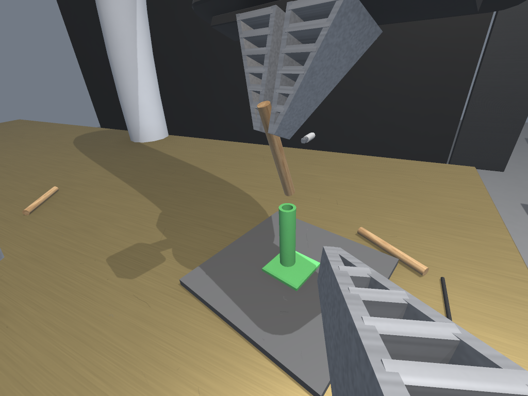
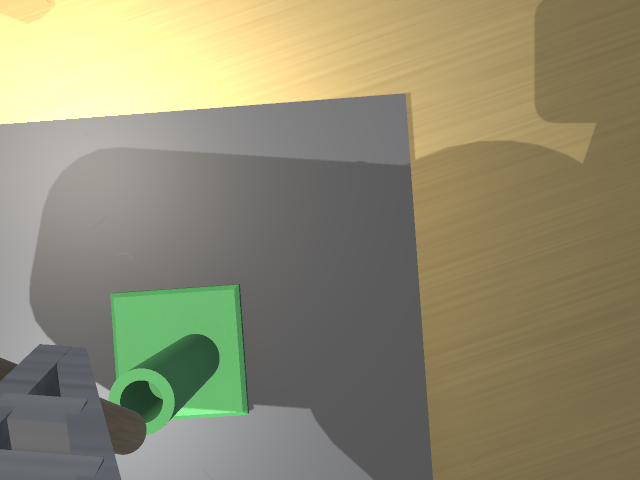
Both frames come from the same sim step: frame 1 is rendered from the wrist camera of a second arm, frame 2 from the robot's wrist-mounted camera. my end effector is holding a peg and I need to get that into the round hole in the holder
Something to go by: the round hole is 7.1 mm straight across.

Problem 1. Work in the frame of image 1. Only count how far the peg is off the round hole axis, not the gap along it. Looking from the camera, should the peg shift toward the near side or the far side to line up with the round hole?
Near side

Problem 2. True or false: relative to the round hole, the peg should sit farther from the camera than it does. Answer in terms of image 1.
False

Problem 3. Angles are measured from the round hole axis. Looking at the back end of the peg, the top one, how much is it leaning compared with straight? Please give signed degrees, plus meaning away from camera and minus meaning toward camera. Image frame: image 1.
-14°

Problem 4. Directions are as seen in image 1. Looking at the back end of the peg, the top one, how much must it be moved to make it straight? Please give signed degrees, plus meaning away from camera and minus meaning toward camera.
+14°

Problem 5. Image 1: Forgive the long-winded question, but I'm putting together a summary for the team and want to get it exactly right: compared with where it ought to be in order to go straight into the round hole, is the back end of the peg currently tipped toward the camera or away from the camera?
Toward

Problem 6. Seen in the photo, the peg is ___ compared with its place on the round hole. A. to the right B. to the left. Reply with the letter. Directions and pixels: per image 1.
A

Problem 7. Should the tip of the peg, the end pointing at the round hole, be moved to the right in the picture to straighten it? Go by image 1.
No

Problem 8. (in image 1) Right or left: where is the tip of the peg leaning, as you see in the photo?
right
